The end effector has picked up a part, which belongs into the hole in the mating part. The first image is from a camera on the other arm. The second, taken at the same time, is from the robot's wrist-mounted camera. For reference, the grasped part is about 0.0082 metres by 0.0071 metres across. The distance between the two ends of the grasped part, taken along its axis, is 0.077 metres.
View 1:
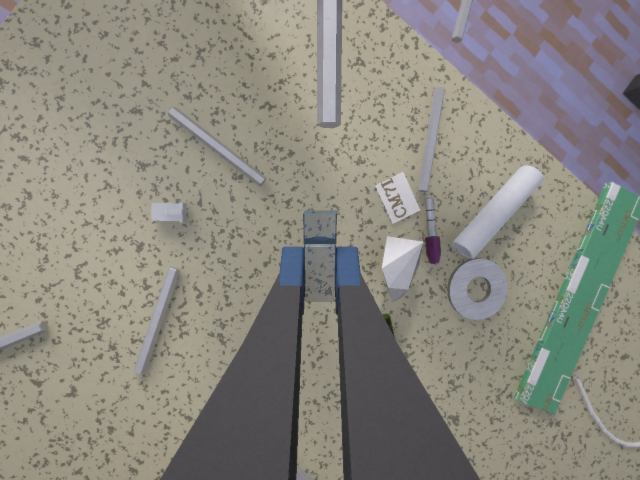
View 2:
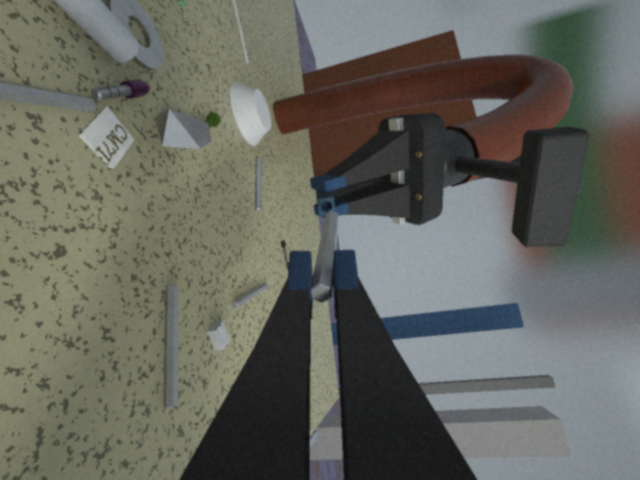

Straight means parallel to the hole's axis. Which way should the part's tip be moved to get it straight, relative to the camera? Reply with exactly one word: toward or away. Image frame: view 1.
away
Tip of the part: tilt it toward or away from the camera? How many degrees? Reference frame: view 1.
Away, 5°
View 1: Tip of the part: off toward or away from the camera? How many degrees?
Toward, 5°
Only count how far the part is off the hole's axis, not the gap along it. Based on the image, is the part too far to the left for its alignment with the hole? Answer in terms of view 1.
No
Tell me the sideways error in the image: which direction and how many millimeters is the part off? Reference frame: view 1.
Right, 3.0 mm
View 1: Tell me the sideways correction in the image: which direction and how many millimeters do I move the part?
Left, 3.0 mm
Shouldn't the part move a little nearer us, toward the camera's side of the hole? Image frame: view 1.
No
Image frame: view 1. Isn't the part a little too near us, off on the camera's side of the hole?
Yes
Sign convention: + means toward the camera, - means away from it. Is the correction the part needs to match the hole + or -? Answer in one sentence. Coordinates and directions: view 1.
The correction is -.
